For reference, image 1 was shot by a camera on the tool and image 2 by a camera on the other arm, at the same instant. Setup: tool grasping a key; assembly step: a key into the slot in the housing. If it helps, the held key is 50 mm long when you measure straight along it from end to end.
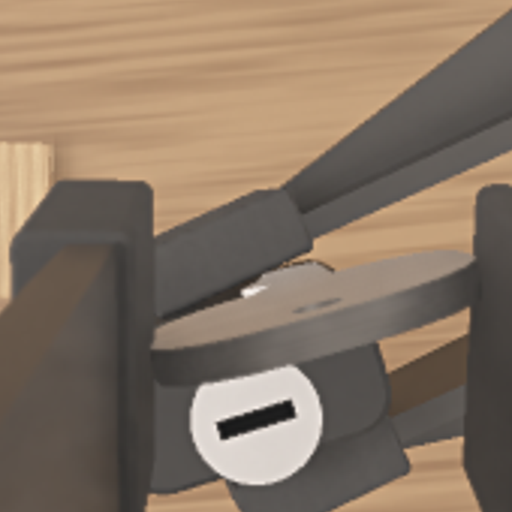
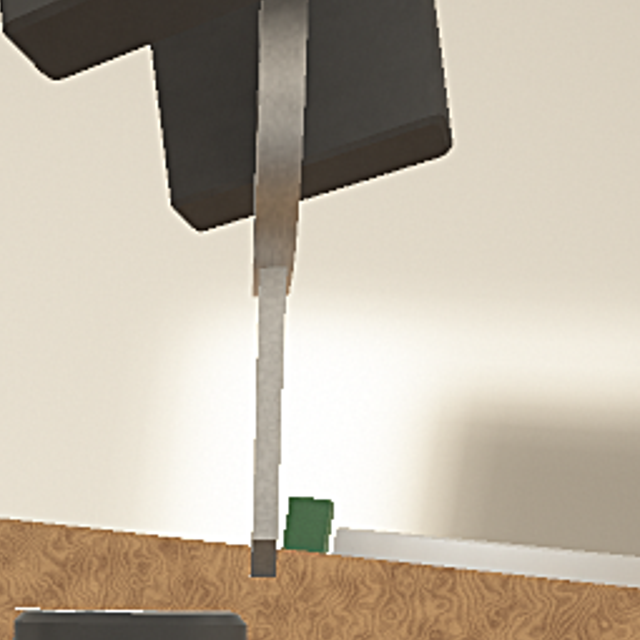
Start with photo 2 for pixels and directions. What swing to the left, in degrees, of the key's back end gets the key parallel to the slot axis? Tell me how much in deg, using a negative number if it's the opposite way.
-0.1

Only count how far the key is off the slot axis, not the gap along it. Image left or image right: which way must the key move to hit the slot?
Image left

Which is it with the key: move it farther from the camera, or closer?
Move it farther from the camera, 7 mm.

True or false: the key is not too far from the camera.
True

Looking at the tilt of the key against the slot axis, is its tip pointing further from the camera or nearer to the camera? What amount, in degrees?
1.8° further

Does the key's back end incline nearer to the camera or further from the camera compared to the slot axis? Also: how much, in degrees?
1.8° nearer

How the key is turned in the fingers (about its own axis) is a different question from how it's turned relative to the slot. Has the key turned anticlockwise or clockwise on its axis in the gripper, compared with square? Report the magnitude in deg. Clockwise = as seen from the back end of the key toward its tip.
16.1° anticlockwise
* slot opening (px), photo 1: [256, 419]
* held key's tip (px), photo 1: [276, 280]
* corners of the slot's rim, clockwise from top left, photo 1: [215, 422], [291, 398], [297, 417], [221, 441]
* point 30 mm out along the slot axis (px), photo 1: [267, 482]
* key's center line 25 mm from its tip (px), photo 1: [297, 300]
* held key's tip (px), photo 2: [262, 577]
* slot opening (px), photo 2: [93, 610]
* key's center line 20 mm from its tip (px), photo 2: [270, 326]
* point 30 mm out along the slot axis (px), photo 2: [98, 267]
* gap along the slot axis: 3 mm
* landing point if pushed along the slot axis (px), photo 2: [261, 613]
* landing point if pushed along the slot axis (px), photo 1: [274, 277]
